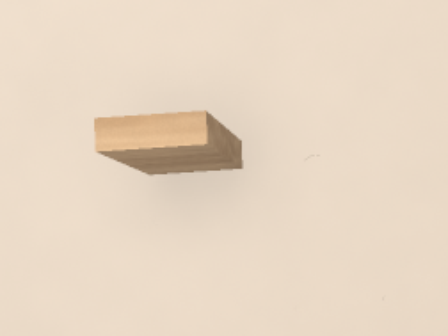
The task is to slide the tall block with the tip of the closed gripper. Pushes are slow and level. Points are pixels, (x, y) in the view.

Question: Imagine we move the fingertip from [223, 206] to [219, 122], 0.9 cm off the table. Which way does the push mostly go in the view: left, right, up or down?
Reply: up

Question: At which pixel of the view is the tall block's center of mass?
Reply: [175, 145]

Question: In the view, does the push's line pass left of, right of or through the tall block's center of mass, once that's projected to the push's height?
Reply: Right of it

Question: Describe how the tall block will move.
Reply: It slides, and turns counterclockwise by about 50° (seen from above).
